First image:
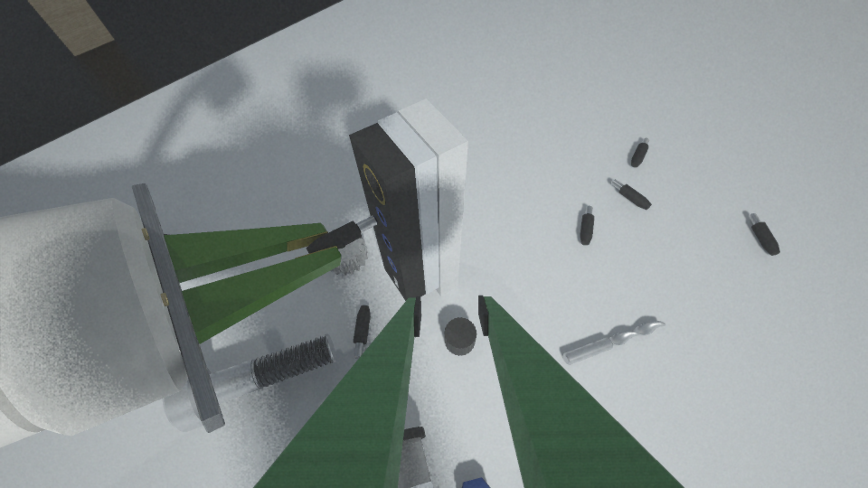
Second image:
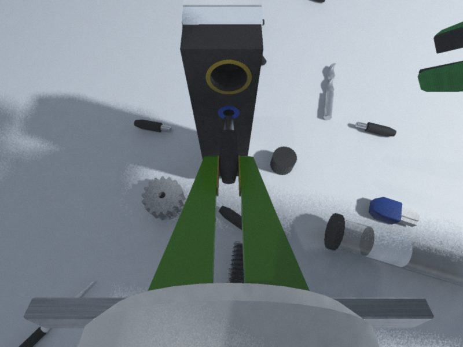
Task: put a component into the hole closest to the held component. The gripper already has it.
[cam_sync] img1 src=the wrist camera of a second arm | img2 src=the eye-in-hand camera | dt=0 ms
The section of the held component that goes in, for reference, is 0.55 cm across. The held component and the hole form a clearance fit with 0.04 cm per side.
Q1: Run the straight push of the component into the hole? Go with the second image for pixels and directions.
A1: Yes. It's lined up and straight, so push it straight in.
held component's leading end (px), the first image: [375, 219]
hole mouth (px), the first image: [381, 216]
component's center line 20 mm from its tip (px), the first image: [341, 236]
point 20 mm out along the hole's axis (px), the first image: [347, 234]
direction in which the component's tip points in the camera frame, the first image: [0.84, -0.47, 0.27]
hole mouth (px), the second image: [228, 112]
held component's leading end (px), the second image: [228, 117]
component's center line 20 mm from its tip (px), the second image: [228, 149]
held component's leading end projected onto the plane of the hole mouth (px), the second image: [228, 112]
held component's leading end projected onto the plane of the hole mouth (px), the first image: [381, 216]
